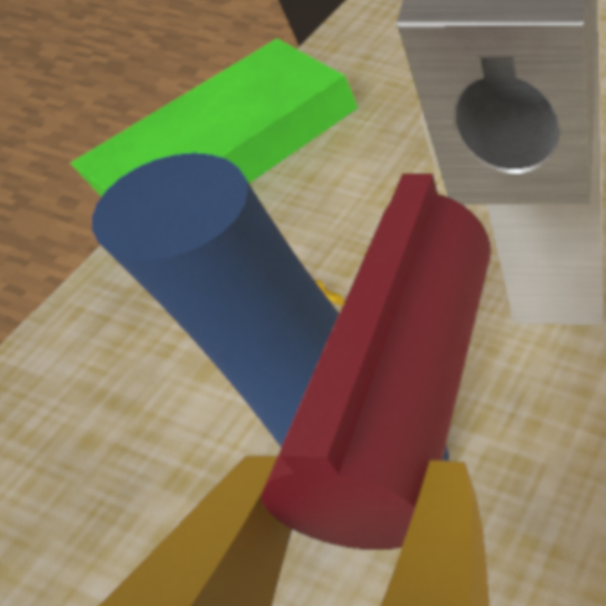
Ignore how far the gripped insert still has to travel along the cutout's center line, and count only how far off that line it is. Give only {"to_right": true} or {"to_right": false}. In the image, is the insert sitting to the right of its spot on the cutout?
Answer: {"to_right": false}

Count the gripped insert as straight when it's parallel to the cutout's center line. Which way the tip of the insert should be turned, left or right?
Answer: It should be turned to the left.

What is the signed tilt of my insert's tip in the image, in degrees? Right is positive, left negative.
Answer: 4.2°

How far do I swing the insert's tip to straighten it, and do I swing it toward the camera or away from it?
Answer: 8.2°, toward the camera

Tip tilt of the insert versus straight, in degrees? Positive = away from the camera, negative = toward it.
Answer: +8.2°

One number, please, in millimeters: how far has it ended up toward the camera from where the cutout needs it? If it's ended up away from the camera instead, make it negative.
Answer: -4.2 mm
